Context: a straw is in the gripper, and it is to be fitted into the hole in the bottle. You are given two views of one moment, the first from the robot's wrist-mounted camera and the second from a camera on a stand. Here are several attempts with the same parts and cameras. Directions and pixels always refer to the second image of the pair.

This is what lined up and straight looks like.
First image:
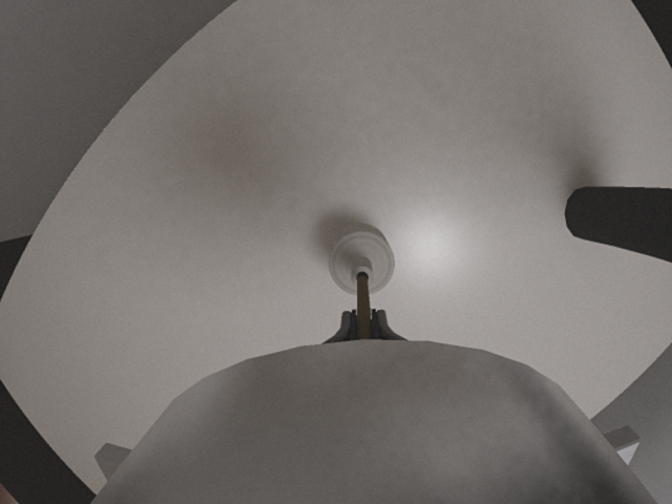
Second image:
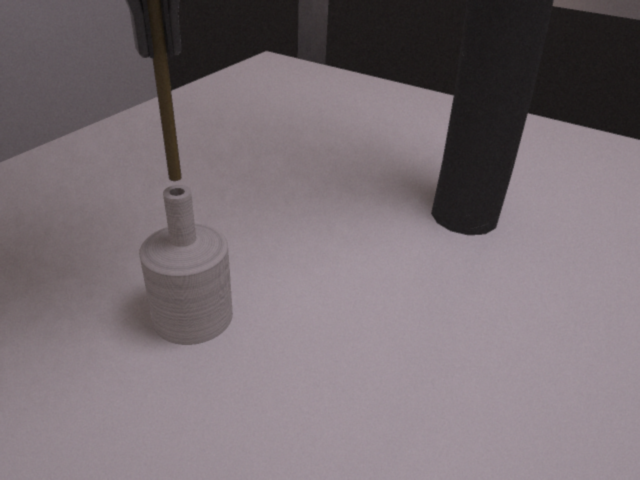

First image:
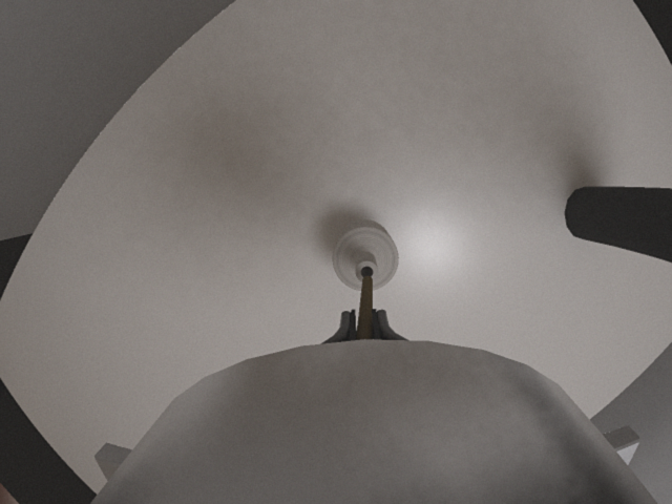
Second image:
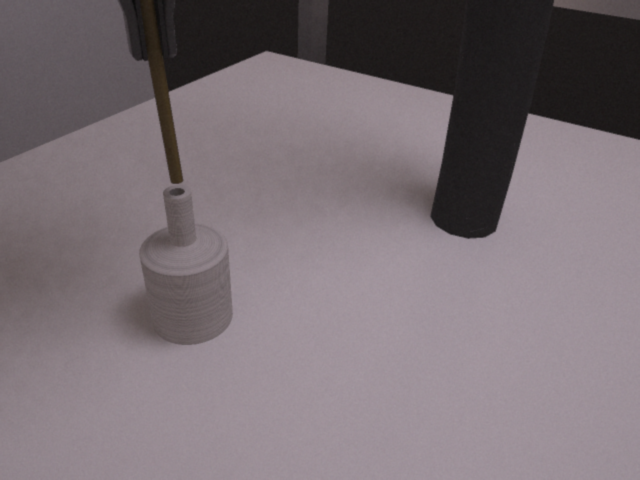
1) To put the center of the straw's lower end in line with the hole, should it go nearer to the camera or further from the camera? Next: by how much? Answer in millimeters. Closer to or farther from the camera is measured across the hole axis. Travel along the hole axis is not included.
3.3 mm further
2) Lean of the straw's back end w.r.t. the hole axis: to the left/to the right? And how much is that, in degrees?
2.3° left
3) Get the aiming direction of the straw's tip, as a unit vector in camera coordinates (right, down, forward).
[-0.01, 0.80, 0.60]
